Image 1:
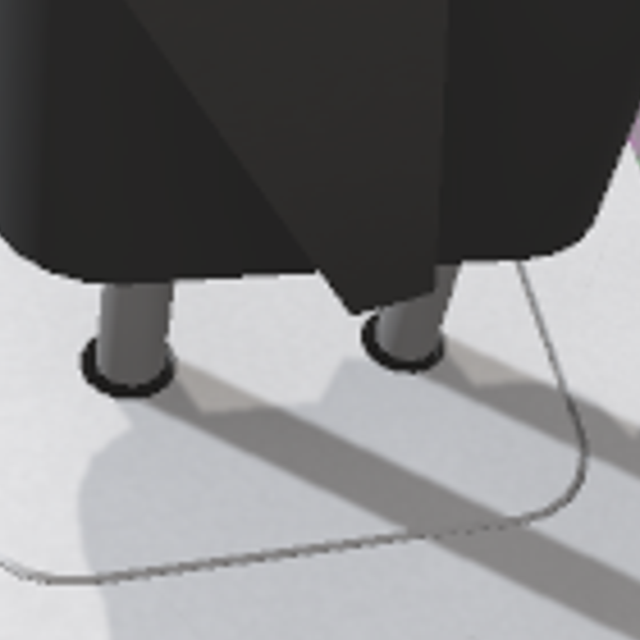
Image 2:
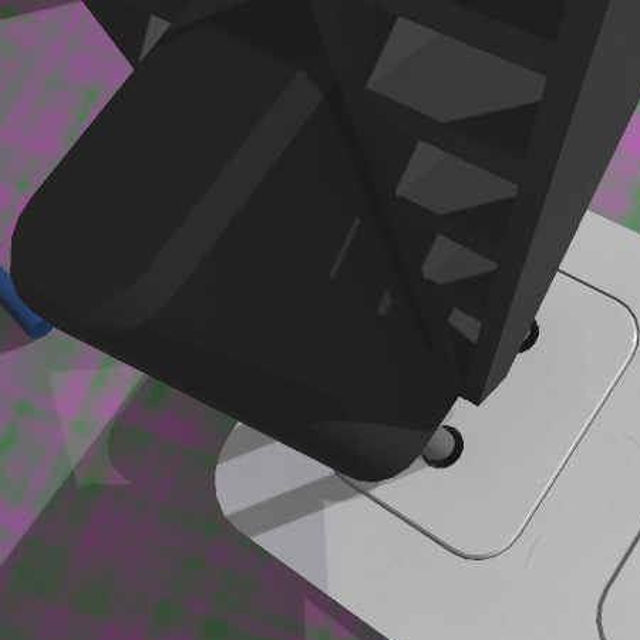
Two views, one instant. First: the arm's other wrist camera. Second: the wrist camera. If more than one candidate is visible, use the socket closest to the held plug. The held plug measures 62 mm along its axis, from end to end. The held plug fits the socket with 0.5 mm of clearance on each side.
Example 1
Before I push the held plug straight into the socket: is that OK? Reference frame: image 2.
Yes. It's lined up and straight, so push it straight in.
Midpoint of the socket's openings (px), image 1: (271, 350)
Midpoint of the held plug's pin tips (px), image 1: (272, 351)
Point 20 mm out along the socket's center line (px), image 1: (313, 152)
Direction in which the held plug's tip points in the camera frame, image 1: [-0.32, 0.64, 0.70]
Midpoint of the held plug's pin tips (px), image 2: (478, 388)
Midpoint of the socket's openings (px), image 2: (480, 389)
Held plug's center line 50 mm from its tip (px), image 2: (280, 191)
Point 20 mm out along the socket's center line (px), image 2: (423, 332)
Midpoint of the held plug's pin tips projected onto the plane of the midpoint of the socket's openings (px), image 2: (479, 388)
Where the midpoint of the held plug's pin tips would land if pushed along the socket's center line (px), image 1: (272, 353)
